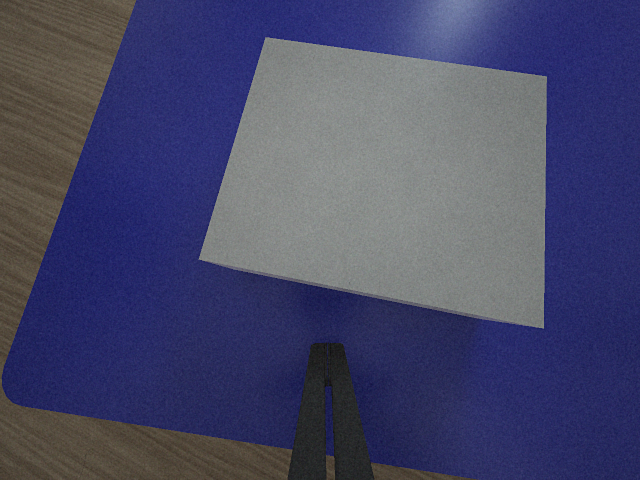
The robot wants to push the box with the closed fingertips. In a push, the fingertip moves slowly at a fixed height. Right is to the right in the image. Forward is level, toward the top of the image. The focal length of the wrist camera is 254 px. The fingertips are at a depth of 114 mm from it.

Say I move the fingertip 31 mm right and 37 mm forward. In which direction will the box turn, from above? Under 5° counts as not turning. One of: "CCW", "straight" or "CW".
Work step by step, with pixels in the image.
The push goes from (327, 346) to (390, 263).
In the image, it goes mostly up.
The center of mass is at (375, 181). Projected to the push's height, it's at (370, 193).
The push's line passes right of the center of mass.
Pushing up, right of the center of mass, turns it counterclockwise.
Answer: CCW

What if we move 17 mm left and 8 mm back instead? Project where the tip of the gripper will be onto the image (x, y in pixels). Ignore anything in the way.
(289, 364)

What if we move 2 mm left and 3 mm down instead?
(322, 344)

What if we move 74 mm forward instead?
(326, 192)

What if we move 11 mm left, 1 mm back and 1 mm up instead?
(301, 349)
